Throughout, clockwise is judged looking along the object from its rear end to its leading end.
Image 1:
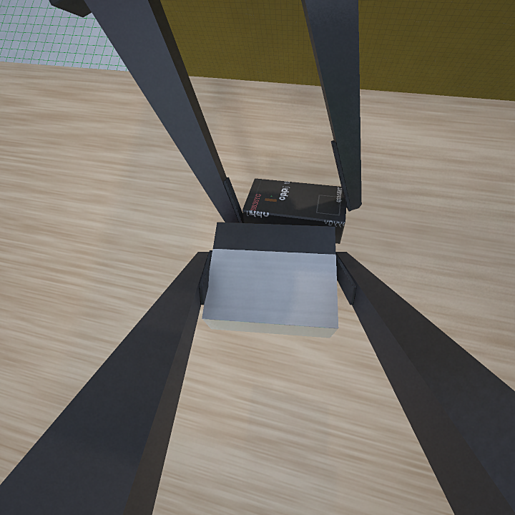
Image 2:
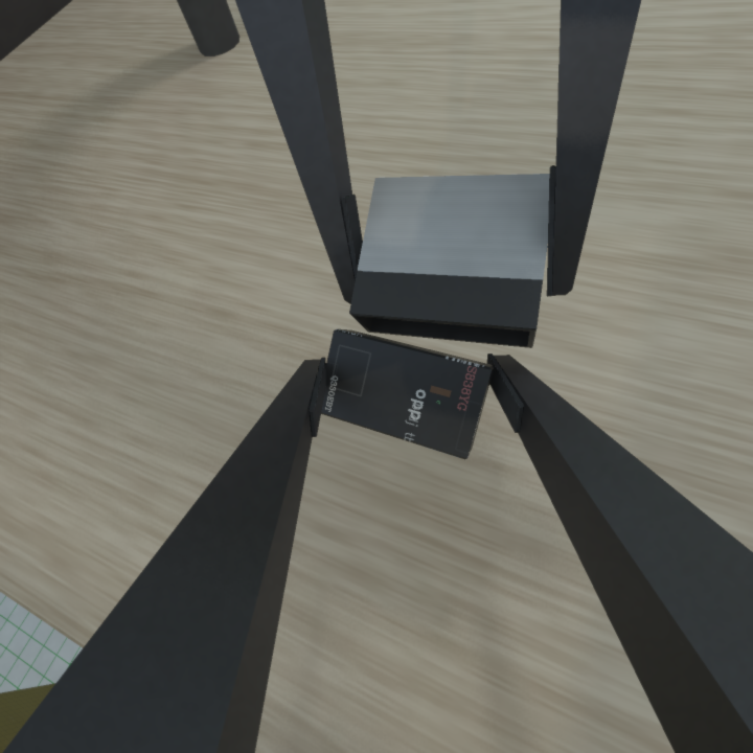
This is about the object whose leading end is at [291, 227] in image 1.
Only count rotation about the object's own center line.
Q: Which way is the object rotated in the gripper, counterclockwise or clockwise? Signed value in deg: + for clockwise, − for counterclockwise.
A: -18
